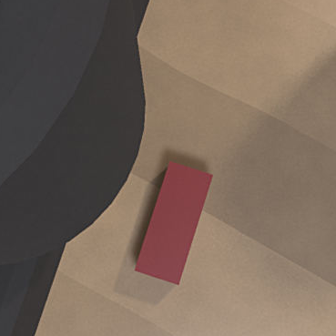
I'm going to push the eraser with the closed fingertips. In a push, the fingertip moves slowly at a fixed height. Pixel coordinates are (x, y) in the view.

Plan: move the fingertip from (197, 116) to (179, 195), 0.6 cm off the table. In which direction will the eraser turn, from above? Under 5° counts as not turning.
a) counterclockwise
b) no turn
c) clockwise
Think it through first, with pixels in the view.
In the view, it goes mostly down.
The center of mass is at (173, 222).
The push's line passes through the center of mass.
Pushing down, through the center of mass, slides it with almost no turn.
Answer: b
